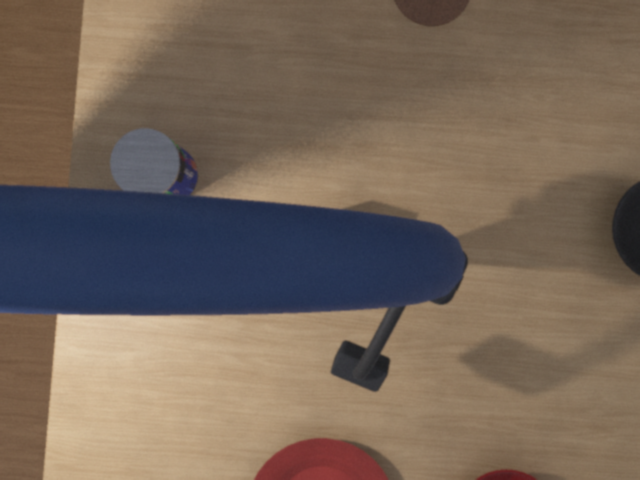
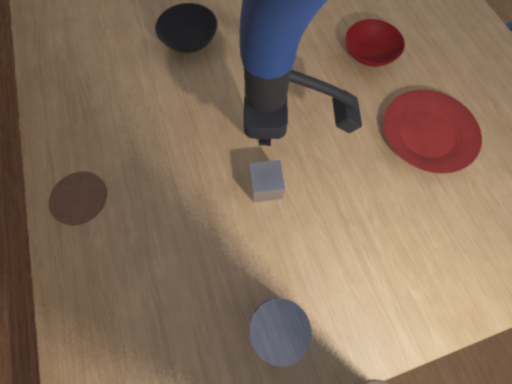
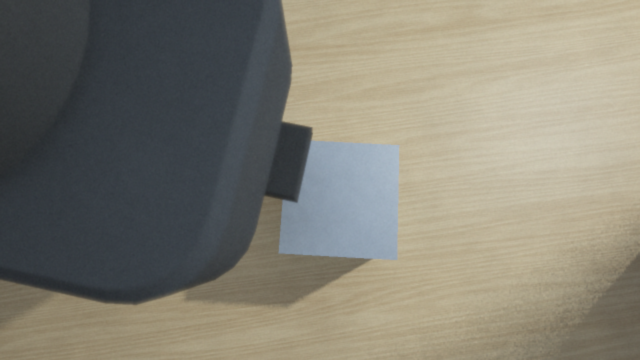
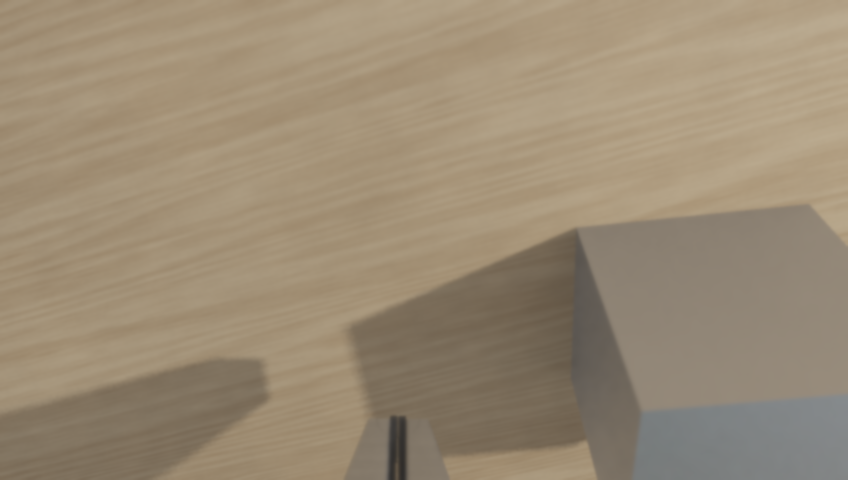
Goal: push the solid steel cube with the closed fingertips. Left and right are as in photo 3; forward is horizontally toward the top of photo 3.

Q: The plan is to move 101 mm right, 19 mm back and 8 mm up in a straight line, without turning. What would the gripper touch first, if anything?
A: The solid steel cube
